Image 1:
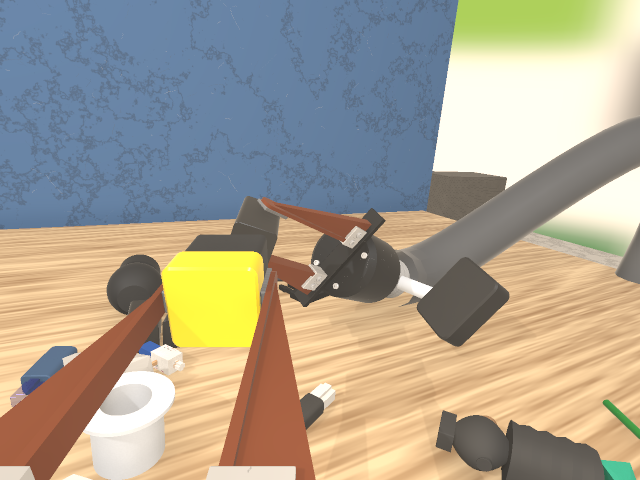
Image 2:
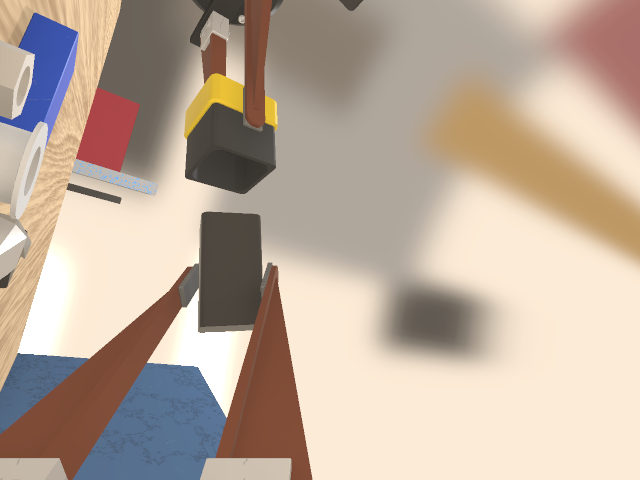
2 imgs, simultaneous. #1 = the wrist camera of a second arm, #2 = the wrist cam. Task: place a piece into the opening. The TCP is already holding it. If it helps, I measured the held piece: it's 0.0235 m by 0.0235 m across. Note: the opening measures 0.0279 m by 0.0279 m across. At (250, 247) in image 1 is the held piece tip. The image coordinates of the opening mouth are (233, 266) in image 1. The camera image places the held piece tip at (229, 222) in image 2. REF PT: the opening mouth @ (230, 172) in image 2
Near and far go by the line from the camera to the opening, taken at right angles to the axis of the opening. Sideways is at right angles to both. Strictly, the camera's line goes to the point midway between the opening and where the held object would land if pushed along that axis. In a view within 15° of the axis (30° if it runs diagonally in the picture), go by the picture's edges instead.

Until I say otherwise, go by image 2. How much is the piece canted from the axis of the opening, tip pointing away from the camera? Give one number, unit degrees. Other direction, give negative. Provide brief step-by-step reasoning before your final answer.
Tip at (229, 222)
30 mm back along its center line: (229, 292)
If it were straight, that would be at (228, 291)
The difference has a component of 1.3 px further from the camera
At about 0.64 px/mm, that's 1.3 / 0.64 = 2.0 mm
Its back end leans asin(2.0 / 30) = 4° that way, so its tip points nearer to the camera
Answer: -4
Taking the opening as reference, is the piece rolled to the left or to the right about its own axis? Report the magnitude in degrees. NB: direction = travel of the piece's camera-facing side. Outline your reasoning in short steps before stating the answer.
Across its tip, its midline runs from (200, 221) to (256, 223)
Matched to the opening, that would run from (202, 218) to (253, 227)
So it's rolled about 21° to the left
Answer: 21 degrees left
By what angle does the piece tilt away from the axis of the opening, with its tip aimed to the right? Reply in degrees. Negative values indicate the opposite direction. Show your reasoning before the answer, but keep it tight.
Tip at (229, 222)
30 mm back along its center line: (229, 292)
If it were straight, that would be at (228, 291)
The difference has a component of 1.4 px to the right
At about 2.57 px/mm, that's 1.4 / 2.57 = 0.5 mm
Its back end leans asin(0.5 / 30) = 1° that way, so its tip points to the left
Answer: -1
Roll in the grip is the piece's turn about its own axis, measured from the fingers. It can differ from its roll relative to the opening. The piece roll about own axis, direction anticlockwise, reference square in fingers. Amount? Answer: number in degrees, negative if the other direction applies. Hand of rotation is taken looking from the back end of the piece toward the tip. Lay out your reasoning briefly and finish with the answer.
Across its tip, its midline runs from (200, 221) to (256, 223)
Square in the fingers, that would run from (201, 225) to (256, 220)
So it's rolled about 20° clockwise
Answer: -20
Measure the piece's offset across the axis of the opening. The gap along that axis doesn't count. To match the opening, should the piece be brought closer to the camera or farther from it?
Farther
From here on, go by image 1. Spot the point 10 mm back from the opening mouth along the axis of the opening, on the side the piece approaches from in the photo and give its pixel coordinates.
(238, 257)
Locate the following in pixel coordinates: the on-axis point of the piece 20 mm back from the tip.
(254, 232)
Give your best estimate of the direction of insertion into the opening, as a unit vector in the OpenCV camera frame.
[0.00, 0.37, -0.93]
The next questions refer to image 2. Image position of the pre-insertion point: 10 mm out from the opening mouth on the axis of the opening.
(229, 191)
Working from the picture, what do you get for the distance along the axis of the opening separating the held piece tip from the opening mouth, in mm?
27.1
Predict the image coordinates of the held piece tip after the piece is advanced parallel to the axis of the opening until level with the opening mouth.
(230, 168)
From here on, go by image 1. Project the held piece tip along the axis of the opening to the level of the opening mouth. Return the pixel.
(240, 269)
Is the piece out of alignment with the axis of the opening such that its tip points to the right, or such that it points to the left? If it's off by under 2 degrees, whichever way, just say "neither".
right
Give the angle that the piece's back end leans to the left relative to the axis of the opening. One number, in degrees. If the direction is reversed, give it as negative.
4
